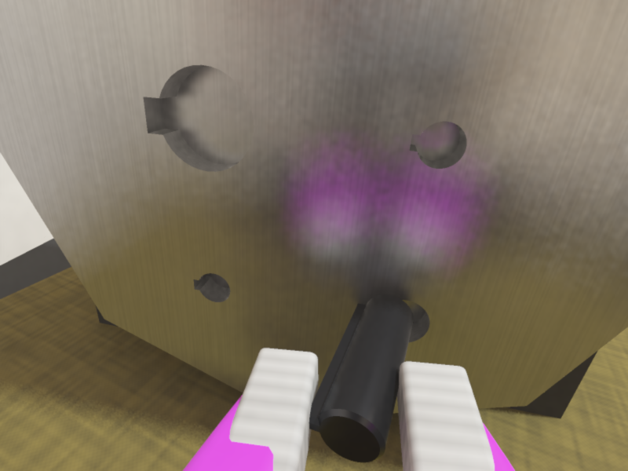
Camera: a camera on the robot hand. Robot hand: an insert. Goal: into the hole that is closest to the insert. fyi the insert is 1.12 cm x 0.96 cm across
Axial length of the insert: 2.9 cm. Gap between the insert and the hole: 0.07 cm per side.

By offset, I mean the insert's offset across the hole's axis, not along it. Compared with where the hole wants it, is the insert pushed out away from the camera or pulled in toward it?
Pulled in
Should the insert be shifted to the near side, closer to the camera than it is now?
No
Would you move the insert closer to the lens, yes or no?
No
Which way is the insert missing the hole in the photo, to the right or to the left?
It's missing it to the left.
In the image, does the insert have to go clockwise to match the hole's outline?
Yes.
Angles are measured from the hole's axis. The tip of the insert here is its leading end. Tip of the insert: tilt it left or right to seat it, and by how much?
Left by 10.9°
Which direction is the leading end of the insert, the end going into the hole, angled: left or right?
right
